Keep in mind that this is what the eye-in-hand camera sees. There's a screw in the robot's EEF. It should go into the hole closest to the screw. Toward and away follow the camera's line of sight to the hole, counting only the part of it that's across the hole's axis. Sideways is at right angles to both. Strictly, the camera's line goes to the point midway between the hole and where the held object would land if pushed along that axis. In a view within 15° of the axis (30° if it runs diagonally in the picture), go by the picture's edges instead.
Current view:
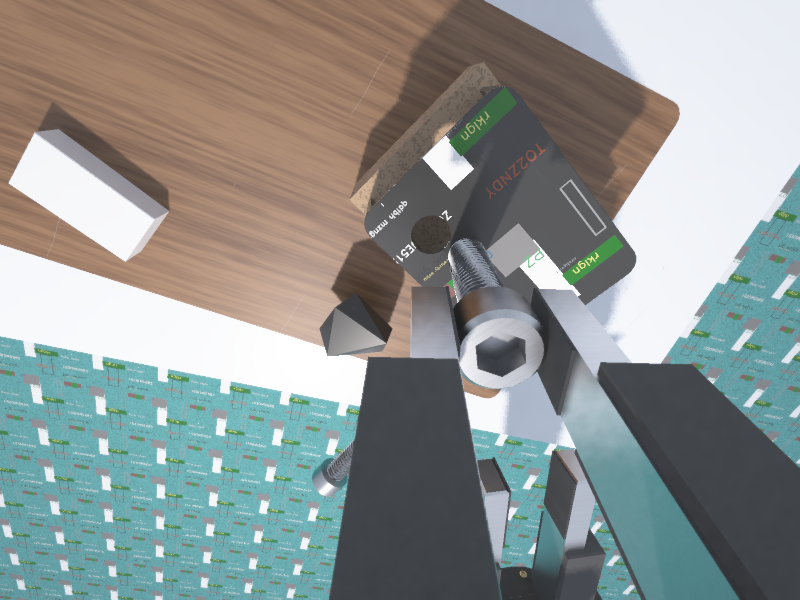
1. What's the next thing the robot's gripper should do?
Tilt the screw's rear end 2° to the right, pivoting on its tip. Move the screw 13.1 mm to the left and 16.2 mm nearer to the camera. Then guide it straight in.
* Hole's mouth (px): (431, 235)
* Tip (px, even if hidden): (466, 255)
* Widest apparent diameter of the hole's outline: 40 px
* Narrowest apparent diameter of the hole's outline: 38 px
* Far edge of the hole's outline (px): (438, 252)
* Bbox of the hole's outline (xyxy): [411, 215, 451, 253]
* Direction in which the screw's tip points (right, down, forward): [0.02, -0.45, 0.89]
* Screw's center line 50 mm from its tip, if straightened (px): (487, 299)
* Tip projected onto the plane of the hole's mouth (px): (465, 253)
